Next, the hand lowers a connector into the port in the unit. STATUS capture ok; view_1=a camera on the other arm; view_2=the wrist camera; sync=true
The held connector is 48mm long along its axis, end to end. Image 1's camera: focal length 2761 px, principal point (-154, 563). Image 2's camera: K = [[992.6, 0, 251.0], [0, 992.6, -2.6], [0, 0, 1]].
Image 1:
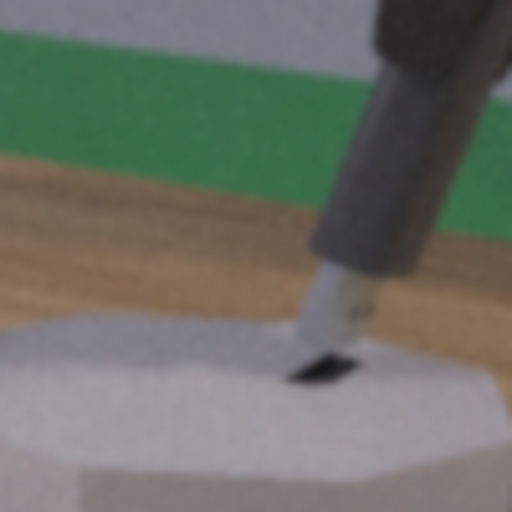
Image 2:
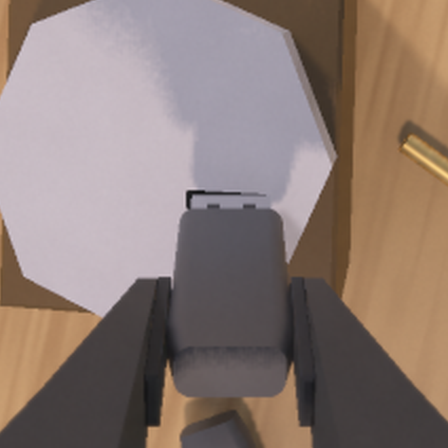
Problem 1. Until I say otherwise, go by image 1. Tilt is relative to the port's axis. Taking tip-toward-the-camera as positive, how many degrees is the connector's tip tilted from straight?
5 degrees

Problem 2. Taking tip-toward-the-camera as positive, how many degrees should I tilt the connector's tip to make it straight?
-5 degrees

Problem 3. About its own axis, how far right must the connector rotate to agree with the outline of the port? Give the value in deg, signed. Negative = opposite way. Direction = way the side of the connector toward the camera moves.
0

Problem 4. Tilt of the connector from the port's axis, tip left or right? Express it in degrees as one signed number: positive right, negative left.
-17

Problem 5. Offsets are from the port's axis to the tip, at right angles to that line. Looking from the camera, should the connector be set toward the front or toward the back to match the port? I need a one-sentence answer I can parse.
It should be set toward the front.

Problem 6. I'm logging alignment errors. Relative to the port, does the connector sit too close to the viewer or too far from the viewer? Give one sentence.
It sits too far from the viewer.
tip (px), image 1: (328, 340)
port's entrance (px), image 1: (326, 370)
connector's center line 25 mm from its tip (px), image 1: (418, 124)
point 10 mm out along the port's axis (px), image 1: (334, 280)
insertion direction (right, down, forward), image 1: [-0.03, 0.94, 0.33]
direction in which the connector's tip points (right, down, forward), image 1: [-0.33, 0.90, 0.28]
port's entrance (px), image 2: (225, 206)
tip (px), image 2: (231, 206)
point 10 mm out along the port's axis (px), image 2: (215, 217)
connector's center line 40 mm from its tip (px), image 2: (230, 337)
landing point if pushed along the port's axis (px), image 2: (234, 203)
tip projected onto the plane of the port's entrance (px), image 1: (325, 366)

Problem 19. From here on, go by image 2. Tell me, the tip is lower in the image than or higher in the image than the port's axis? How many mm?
higher, 0.6 mm

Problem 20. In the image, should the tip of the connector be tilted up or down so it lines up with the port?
down

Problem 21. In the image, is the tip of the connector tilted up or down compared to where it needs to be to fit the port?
up
